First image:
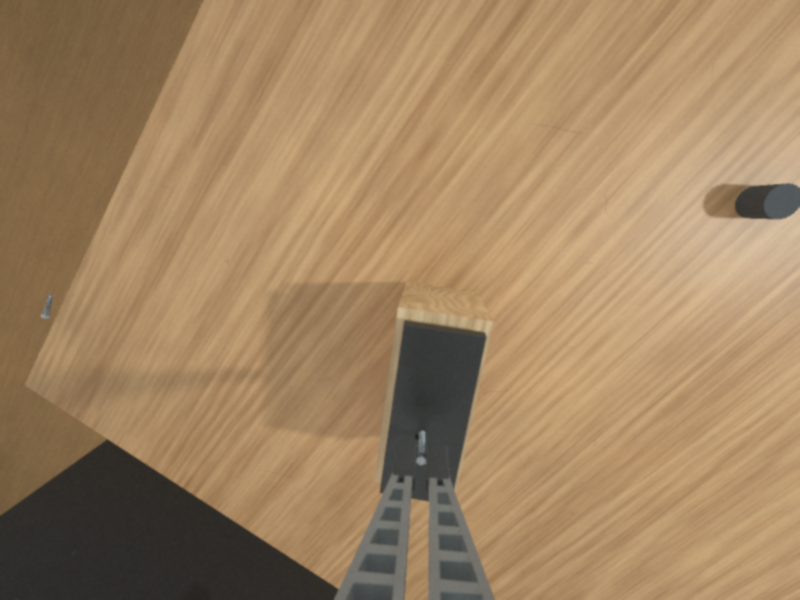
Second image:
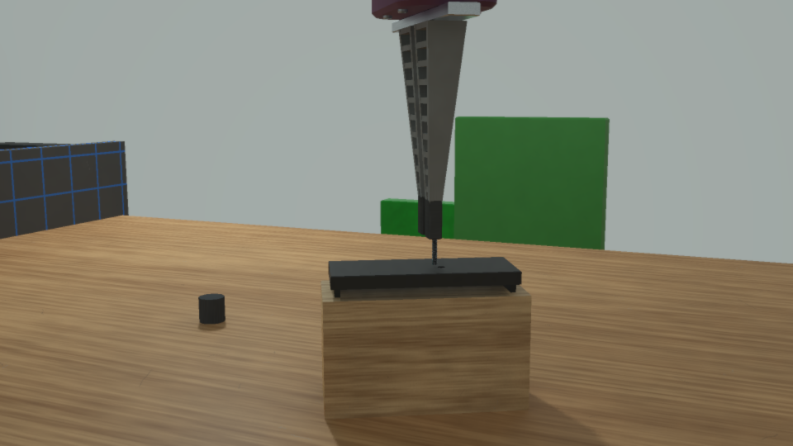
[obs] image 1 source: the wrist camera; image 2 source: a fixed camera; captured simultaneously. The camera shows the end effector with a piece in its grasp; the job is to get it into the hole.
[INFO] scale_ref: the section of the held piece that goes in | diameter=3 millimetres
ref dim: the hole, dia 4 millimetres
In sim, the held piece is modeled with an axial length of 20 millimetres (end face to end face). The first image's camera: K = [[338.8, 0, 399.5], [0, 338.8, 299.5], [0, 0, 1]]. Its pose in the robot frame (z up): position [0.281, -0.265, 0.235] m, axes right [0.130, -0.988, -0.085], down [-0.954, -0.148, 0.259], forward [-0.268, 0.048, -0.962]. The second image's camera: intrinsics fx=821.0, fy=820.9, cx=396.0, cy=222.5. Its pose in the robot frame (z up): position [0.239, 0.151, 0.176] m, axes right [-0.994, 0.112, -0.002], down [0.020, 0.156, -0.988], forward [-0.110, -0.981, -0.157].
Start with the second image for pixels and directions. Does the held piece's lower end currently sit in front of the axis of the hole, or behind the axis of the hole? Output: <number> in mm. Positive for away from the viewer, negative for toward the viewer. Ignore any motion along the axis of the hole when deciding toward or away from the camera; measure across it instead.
0.8
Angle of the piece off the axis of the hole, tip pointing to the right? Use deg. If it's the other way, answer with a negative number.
0
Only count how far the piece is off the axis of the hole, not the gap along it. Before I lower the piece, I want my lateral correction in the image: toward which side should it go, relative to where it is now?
The right.
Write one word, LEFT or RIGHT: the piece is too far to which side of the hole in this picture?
LEFT
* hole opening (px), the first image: x=418, y=437
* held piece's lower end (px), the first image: x=422, y=433
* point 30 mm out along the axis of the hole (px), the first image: x=416, y=481
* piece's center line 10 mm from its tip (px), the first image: x=421, y=446
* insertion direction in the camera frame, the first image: [0.09, -0.26, 0.96]
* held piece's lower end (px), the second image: x=434, y=264
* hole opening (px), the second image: x=441, y=267
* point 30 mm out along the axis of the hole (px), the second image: x=441, y=211
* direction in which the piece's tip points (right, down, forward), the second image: [0.00, 0.99, 0.16]
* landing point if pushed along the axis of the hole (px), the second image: x=434, y=266
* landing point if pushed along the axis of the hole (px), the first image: x=422, y=431
